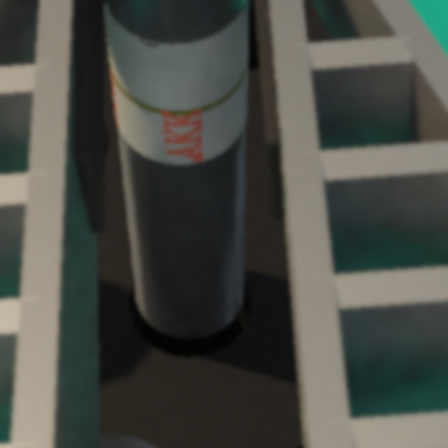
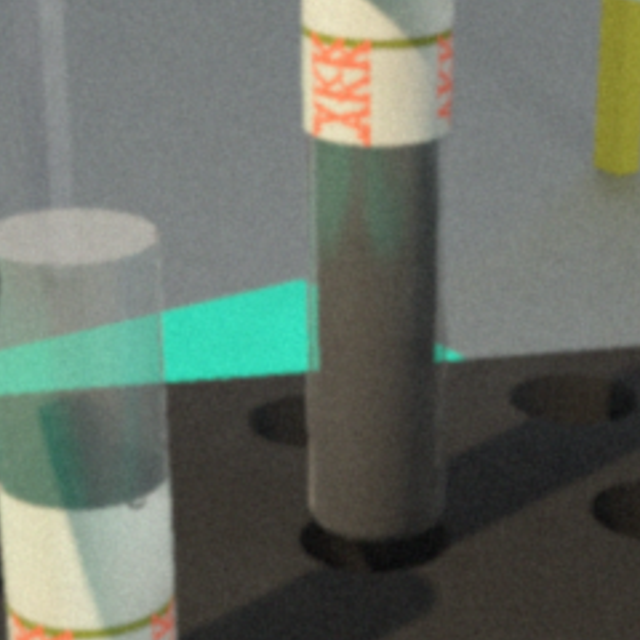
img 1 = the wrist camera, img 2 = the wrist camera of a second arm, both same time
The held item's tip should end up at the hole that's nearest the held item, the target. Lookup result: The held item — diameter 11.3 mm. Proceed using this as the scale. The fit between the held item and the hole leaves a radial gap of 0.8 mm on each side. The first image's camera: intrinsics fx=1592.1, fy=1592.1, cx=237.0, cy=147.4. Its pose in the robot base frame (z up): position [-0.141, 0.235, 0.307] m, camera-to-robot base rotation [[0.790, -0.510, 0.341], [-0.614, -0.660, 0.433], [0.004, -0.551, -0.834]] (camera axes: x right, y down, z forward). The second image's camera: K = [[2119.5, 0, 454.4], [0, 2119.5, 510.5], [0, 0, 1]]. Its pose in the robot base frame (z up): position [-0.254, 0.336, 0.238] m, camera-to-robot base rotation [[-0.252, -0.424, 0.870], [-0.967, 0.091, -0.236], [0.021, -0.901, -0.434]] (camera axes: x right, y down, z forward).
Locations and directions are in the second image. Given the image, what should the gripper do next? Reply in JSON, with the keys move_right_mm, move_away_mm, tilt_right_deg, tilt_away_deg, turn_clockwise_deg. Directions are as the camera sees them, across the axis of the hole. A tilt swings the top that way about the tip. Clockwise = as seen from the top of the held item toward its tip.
{"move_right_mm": -0.2, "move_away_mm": 0.1, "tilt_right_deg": 0, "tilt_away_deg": 0, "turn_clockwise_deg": 0}
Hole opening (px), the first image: [190, 302]
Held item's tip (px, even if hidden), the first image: [190, 294]
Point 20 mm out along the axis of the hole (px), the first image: [186, 203]
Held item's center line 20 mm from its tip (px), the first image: [185, 192]
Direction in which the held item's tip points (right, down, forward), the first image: [0.00, 0.55, 0.83]
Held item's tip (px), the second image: [376, 514]
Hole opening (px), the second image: [374, 538]
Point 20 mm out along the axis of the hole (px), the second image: [375, 317]
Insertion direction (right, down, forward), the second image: [-0.02, 0.90, 0.43]
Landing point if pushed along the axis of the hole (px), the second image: [376, 538]
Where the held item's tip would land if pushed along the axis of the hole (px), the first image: [190, 304]
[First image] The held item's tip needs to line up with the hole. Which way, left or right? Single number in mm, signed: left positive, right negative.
0
